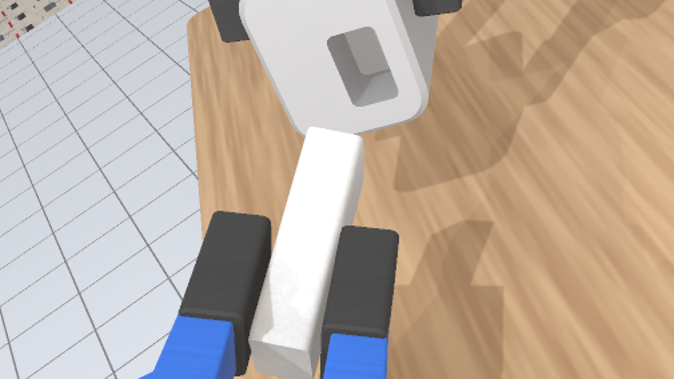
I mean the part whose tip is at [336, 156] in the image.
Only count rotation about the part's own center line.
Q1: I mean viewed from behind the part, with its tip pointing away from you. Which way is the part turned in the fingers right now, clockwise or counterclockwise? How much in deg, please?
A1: 0°
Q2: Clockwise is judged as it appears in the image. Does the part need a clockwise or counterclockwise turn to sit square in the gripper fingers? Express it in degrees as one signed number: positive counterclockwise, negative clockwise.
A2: 0
